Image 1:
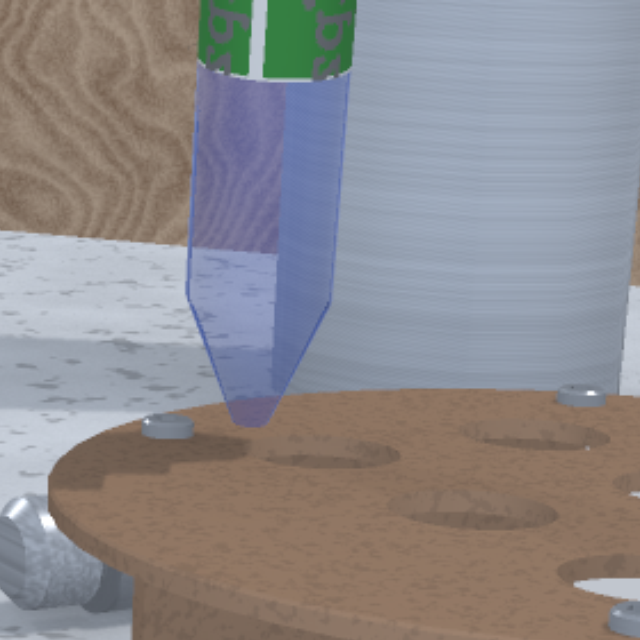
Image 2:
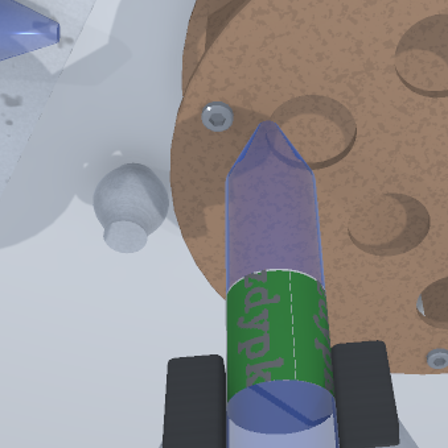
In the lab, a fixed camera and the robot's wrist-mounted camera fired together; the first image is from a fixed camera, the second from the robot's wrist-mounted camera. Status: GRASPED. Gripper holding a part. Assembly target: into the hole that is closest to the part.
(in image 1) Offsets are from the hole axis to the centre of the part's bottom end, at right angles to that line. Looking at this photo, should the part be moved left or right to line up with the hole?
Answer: It should be moved right.
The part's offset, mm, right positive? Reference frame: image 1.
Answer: -8.9 mm
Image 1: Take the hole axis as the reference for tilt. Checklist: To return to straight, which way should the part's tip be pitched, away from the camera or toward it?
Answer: The tip should be pitched 9° toward the camera.
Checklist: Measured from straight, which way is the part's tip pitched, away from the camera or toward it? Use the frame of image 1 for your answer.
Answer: The tip is pitched 9° away from the camera.
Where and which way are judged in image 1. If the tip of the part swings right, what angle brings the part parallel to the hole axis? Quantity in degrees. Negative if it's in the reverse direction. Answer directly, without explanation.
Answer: 1
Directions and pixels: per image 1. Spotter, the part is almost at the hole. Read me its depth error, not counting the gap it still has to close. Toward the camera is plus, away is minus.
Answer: -3.6 mm
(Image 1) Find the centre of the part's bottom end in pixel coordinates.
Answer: (250, 420)
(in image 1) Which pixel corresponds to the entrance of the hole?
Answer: (321, 451)
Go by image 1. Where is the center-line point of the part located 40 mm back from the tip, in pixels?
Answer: (272, 93)
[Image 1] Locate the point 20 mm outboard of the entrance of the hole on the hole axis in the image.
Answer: (331, 285)
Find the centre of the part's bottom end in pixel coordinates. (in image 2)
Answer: (268, 128)
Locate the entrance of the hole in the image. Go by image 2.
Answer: (311, 133)
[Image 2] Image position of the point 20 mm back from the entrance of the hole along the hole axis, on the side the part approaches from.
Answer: (315, 192)
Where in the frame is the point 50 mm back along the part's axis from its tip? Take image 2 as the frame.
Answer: (277, 329)
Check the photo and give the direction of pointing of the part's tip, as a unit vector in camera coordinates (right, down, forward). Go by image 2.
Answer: [-0.09, -0.77, 0.63]
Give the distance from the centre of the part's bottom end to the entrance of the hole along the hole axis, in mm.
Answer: 2.6 mm
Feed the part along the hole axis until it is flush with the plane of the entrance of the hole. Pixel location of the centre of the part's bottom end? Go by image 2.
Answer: (267, 121)
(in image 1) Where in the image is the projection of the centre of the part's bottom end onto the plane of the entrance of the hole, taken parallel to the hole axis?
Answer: (249, 441)
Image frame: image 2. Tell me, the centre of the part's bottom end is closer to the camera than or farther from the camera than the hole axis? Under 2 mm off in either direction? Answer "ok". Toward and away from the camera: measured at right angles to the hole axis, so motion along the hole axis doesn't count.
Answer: Closer
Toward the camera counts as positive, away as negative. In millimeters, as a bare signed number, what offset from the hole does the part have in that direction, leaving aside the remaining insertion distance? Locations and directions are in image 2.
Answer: 3.4
